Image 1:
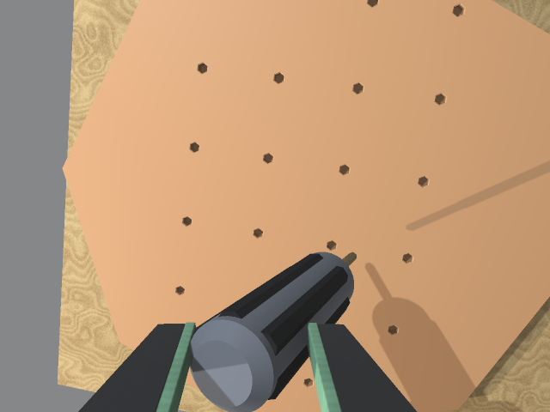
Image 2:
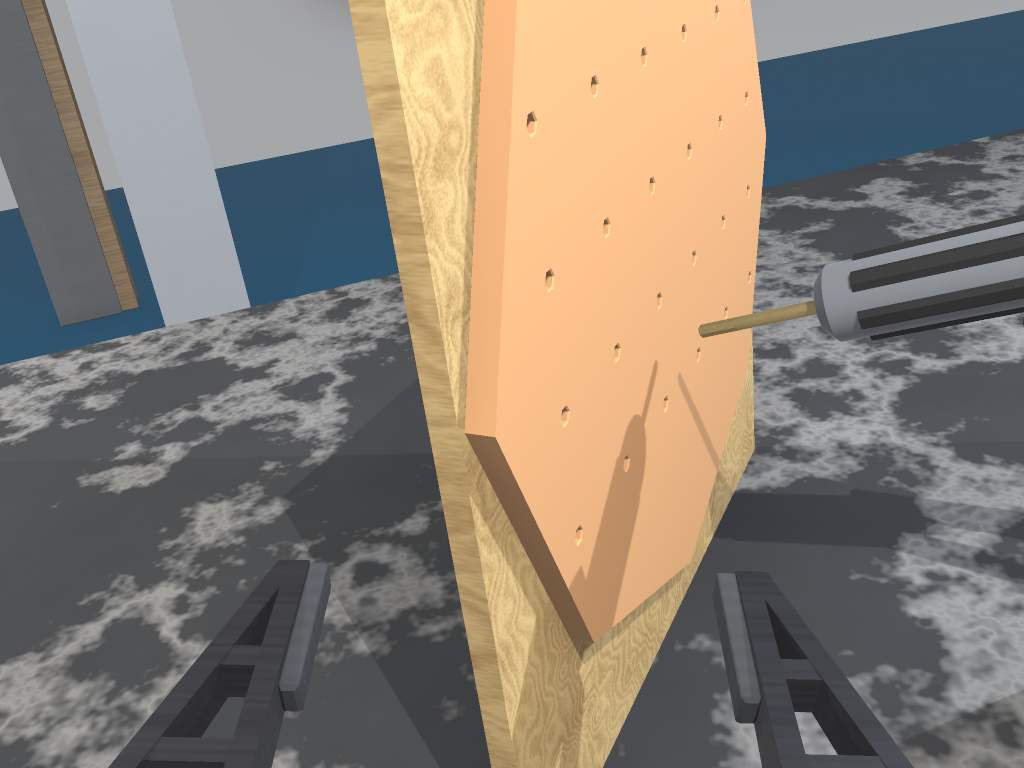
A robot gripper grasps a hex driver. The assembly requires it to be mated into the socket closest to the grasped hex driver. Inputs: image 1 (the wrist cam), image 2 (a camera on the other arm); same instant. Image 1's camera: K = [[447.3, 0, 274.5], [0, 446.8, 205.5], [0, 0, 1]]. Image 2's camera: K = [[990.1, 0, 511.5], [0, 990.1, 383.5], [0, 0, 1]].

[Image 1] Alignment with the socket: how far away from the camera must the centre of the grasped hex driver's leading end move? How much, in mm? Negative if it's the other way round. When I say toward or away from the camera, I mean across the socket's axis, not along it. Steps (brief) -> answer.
Image 1: tip at (352, 256), socket at (331, 245)
Image 2: tip at (700, 331), socket at (659, 300)
Let g be the gap along the axis, d the offset away from image 1's camera, and s the offset to the right in image 1
s ≈ 8.1 mm
In image 1 it looks 3.8 mm out along the axis: 0.27 g + 0.96 d - 0.08 s = 3.8
In image 2 it looks 11.5 mm out along the axis: 0.95 g - 0.25 d + 0.18 s = 11.5
Solving: g = 11.0 mm, d = 1.5 mm
Final answer: -1.5
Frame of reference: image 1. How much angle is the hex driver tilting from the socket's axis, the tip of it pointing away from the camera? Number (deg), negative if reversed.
4
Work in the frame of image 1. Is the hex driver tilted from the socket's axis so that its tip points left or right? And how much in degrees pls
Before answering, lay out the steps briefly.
Tip at (352, 256)
50 mm back along its center line: (309, 294)
If it were straight, that would be at (359, 307)
The difference has a component of 49.5 px left
At about 3.49 px/mm, that's 49.5 / 3.49 = 14.2 mm
Its tail end leans asin(14.2 / 50) = 16° that way, so its tip points right
Final answer: right, 16°
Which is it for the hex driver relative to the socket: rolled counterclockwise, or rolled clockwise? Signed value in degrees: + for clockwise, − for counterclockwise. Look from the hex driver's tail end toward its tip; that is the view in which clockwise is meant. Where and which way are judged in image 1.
-7
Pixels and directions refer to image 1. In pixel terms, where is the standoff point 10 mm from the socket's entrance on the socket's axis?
(331, 252)
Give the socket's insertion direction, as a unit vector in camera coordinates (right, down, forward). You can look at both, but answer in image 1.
[0.13, -0.18, 0.97]
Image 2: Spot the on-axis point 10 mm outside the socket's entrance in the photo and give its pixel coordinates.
(695, 303)
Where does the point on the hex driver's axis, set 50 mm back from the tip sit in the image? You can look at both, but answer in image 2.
(894, 290)
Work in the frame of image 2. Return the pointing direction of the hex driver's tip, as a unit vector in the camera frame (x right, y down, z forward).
[-0.82, 0.17, 0.55]
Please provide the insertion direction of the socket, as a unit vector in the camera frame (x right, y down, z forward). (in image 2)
[-0.89, -0.10, 0.44]
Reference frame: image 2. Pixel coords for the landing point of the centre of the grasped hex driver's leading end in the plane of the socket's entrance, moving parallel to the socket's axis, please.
(661, 328)
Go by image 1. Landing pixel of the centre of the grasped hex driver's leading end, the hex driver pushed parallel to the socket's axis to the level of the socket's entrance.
(351, 248)
